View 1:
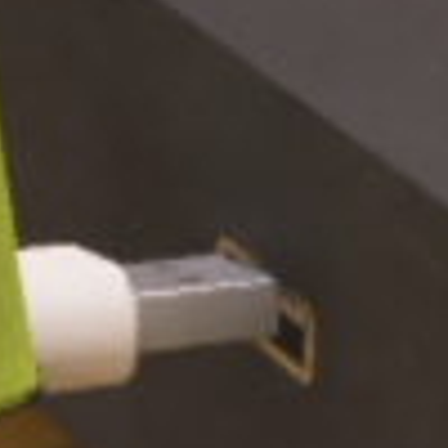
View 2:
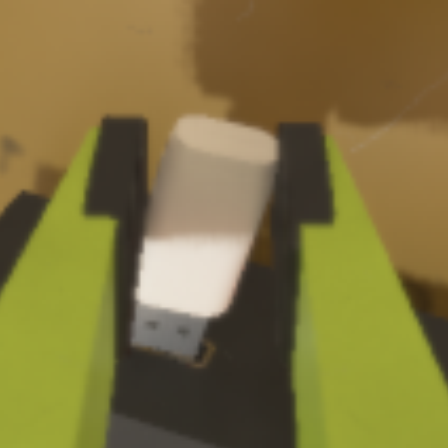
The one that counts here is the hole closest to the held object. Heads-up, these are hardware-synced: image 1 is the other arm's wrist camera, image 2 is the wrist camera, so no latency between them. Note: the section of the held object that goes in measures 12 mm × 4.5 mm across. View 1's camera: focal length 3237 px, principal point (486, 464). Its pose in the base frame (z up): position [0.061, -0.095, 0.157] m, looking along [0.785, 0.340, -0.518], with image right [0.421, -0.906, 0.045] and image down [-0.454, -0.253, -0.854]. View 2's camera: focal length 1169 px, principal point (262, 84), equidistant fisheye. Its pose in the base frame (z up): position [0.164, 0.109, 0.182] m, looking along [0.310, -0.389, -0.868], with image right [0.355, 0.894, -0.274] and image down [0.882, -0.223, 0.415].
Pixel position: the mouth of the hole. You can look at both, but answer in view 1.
(264, 309)

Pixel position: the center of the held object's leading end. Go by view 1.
(248, 294)

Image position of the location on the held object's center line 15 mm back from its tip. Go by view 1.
(63, 316)

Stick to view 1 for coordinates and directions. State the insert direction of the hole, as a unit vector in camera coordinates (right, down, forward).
[0.83, -0.26, 0.50]

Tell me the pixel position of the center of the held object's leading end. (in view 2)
(161, 340)

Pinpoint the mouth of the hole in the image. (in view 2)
(170, 343)

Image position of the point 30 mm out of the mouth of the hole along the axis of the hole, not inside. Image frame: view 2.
(192, 199)

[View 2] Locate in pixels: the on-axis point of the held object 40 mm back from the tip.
(221, 160)

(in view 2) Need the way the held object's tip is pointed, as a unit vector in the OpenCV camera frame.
[-0.27, 0.79, 0.54]

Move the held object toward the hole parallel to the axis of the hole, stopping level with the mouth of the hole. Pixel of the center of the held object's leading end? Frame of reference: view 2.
(159, 349)

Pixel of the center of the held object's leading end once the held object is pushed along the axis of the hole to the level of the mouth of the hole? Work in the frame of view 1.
(271, 288)

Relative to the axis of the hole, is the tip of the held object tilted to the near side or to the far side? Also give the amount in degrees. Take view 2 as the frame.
Far side, 6°

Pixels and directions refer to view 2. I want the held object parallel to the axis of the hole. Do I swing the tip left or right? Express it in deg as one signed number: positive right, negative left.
+7

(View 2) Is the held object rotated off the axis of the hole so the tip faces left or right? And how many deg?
Left, 7°

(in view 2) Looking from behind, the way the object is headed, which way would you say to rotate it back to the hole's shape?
Clockwise.

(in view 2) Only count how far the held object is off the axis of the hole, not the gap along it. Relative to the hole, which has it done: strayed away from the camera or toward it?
toward
